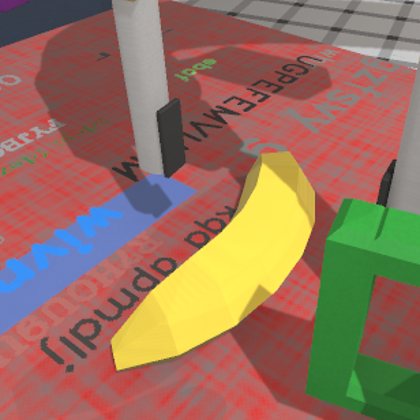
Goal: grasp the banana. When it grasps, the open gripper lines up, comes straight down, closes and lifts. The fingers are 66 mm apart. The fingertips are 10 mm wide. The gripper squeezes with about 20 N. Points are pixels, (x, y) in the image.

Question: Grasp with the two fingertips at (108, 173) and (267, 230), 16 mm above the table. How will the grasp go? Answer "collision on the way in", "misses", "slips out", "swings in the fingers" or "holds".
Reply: collision on the way in
